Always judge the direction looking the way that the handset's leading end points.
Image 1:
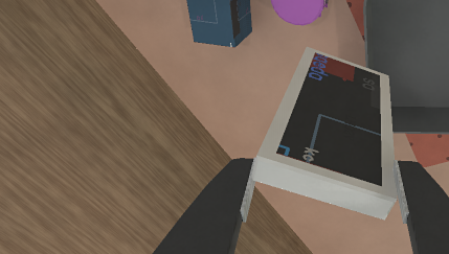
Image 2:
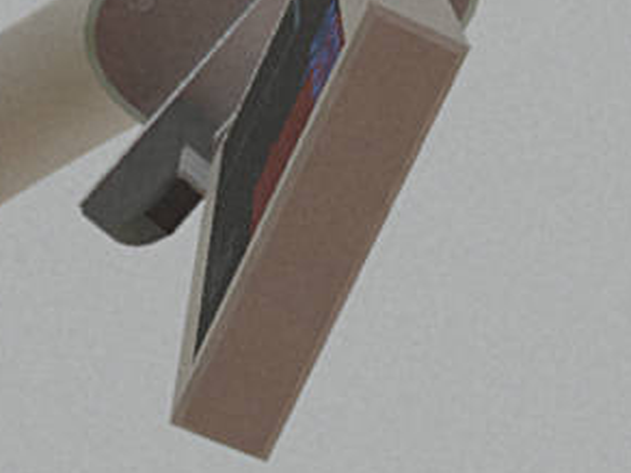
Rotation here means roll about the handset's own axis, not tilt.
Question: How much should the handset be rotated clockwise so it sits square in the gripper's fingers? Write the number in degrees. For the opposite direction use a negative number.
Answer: -16
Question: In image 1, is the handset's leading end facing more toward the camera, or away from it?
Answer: Away
